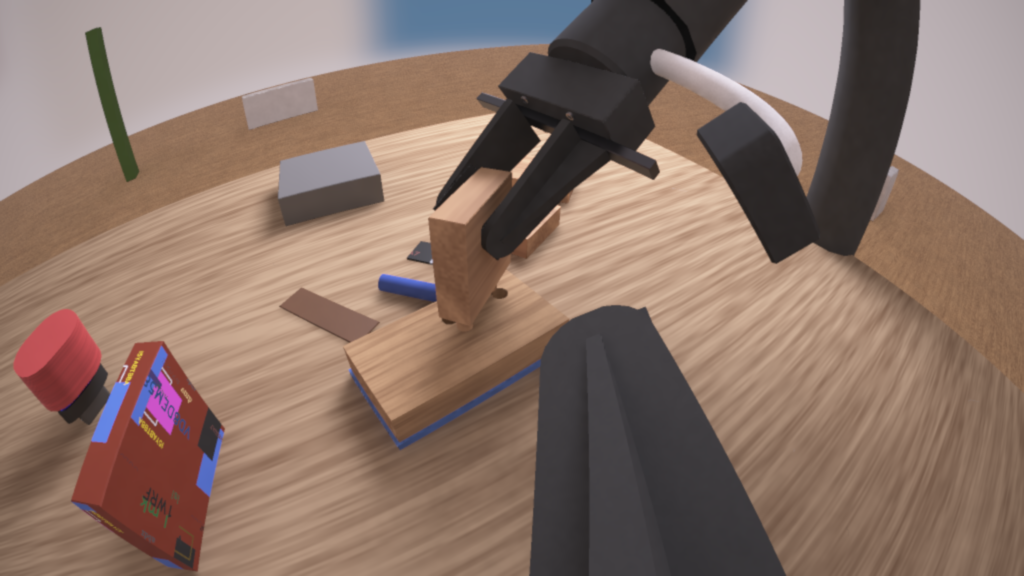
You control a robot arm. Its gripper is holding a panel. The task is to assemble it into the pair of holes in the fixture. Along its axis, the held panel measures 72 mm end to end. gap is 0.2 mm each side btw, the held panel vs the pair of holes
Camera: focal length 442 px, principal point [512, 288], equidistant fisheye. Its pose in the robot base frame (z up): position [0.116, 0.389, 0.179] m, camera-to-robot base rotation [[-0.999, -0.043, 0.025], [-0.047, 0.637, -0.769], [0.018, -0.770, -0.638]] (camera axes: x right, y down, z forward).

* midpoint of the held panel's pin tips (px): [477, 306]
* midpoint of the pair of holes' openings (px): [475, 305]
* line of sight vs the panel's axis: 48.6°
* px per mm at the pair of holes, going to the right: 1.7
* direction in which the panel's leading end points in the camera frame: [-0.02, 0.78, 0.63]
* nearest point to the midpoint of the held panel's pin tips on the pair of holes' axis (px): [475, 303]
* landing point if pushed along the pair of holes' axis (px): [477, 308]
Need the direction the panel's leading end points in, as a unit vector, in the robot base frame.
[0.00, 0.01, -1.00]
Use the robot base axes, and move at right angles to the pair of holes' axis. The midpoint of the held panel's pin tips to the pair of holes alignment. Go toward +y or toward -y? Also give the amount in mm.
2.4 mm -y
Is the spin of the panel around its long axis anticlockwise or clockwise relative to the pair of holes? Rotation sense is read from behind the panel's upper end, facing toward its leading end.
anticlockwise
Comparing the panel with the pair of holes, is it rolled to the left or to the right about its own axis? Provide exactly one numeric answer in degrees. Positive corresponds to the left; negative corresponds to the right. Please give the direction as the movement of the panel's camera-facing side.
-31.4
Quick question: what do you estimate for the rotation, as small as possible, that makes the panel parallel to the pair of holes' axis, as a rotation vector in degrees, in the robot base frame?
[-1, 0, 0]
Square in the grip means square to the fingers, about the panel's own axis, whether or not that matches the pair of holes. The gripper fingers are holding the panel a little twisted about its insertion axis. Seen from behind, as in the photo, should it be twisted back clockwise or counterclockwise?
Clockwise
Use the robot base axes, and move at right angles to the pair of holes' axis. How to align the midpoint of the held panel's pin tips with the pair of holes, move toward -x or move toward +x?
+x
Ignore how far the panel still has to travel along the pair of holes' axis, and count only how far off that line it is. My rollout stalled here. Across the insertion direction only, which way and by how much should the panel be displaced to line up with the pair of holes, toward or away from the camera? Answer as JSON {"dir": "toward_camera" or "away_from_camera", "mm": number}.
{"dir": "away_from_camera", "mm": 2.6}
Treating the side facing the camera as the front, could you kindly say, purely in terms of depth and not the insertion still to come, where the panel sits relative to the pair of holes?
In front of it
